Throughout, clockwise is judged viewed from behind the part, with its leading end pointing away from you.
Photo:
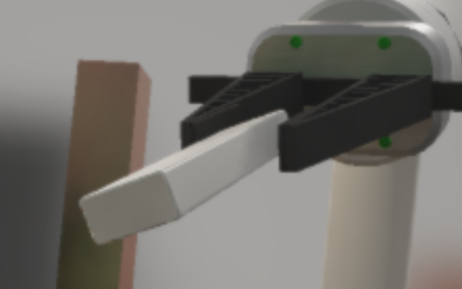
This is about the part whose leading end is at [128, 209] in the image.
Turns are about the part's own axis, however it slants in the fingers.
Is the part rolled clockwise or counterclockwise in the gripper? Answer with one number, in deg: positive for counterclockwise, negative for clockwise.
-20
